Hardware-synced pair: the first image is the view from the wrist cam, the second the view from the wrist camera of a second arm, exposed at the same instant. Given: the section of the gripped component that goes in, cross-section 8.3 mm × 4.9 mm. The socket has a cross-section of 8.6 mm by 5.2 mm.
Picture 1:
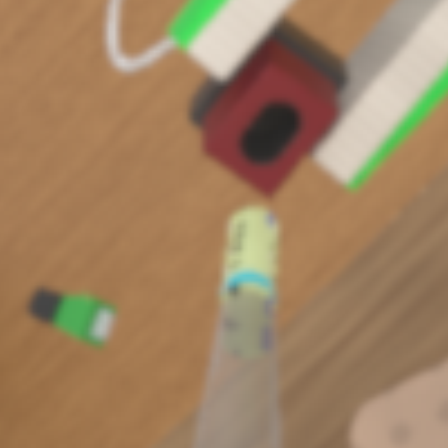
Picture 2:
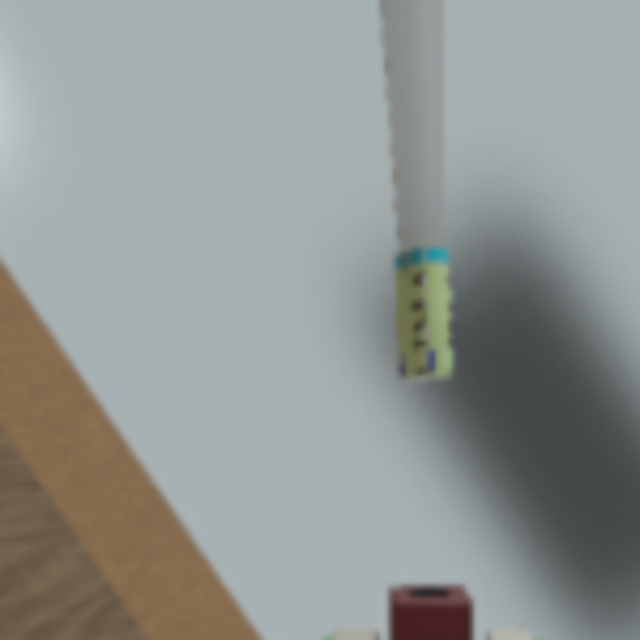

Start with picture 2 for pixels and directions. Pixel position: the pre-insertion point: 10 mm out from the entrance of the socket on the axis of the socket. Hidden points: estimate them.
[429, 517]

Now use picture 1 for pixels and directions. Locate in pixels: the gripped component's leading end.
[253, 242]

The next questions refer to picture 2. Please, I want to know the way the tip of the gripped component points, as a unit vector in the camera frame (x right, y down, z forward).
[0.04, 1.00, 0.01]

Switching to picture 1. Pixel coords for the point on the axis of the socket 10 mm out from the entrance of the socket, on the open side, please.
[272, 158]

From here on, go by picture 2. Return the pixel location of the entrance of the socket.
[429, 592]

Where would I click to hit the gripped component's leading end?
[425, 377]

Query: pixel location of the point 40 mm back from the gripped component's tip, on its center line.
[414, 77]

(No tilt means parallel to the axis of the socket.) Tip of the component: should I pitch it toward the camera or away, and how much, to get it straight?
Away, 6°

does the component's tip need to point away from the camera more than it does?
yes

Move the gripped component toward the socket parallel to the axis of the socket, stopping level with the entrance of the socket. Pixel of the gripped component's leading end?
[426, 588]

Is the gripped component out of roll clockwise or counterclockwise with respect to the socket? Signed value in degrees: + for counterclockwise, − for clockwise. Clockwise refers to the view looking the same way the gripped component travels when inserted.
+37

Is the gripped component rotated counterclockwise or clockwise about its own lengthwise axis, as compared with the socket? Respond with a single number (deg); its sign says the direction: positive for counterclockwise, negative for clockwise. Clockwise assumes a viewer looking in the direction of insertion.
+37

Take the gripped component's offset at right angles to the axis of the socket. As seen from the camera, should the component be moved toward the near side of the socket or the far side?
near

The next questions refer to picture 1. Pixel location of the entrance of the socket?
[270, 133]

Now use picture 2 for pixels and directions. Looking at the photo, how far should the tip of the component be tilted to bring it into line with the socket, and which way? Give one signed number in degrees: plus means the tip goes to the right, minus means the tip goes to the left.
-2°

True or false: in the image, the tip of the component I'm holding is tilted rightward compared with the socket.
True

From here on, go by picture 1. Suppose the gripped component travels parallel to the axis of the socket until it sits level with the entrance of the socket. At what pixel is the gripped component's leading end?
[252, 158]

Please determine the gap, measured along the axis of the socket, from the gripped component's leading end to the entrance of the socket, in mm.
28 mm
